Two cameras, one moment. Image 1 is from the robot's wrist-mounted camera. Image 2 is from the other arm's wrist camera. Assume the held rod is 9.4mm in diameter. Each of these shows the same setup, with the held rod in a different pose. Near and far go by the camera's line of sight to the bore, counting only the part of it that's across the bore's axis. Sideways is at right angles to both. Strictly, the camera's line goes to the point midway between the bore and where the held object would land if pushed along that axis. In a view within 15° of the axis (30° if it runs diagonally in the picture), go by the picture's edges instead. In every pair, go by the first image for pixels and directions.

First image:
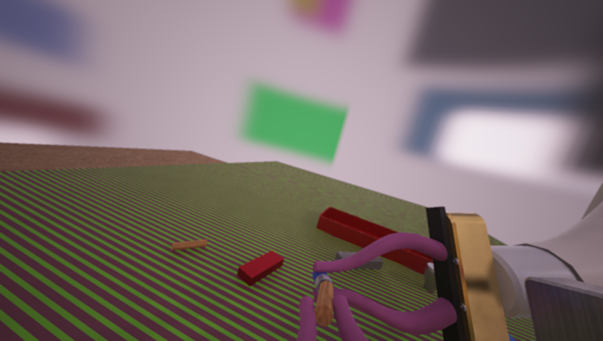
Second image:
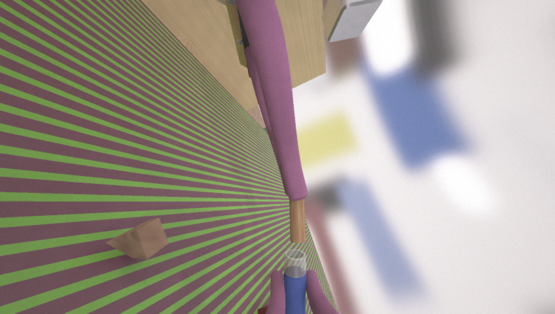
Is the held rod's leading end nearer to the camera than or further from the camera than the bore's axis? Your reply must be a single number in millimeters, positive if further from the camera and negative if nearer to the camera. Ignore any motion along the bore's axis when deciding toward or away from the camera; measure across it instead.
-2
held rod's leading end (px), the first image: (326, 288)
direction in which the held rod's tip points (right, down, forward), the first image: [0.16, 0.23, 0.96]

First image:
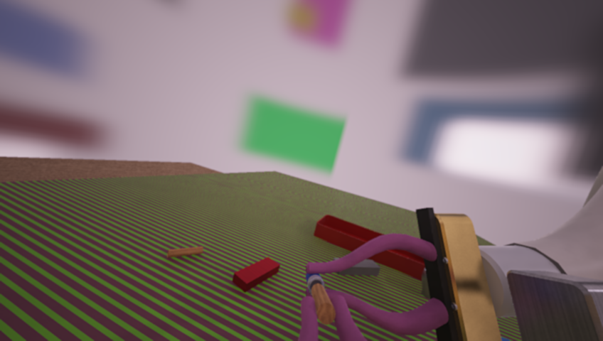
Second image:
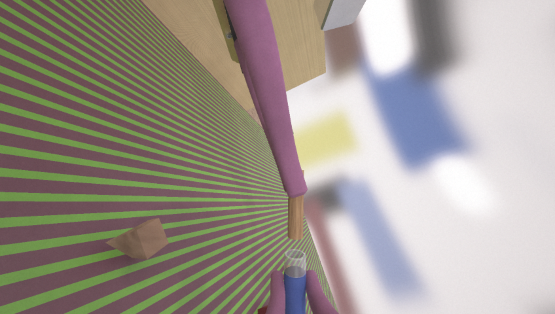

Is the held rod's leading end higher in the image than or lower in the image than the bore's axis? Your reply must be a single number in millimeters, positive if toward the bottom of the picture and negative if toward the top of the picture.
0

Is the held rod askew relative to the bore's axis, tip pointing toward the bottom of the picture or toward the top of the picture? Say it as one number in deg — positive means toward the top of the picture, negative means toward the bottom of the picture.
0
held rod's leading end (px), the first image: (318, 291)
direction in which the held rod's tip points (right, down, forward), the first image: [-0.02, 0.31, 0.95]
